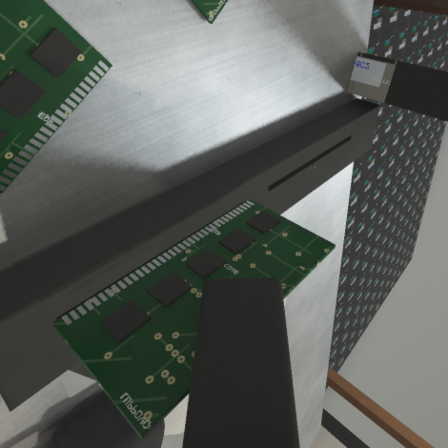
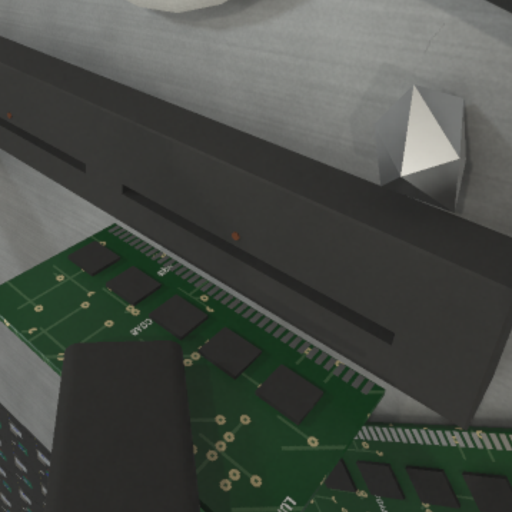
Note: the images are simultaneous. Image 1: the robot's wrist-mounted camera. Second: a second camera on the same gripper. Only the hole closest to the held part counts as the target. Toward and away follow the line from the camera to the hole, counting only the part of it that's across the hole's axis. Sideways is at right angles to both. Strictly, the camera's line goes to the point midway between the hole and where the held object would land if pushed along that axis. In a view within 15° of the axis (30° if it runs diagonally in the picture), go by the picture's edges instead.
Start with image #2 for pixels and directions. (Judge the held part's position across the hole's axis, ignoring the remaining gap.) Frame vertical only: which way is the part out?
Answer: Toward the bottom
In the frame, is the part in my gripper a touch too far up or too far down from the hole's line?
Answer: down
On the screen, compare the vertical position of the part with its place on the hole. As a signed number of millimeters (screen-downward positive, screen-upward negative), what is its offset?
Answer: +7 mm
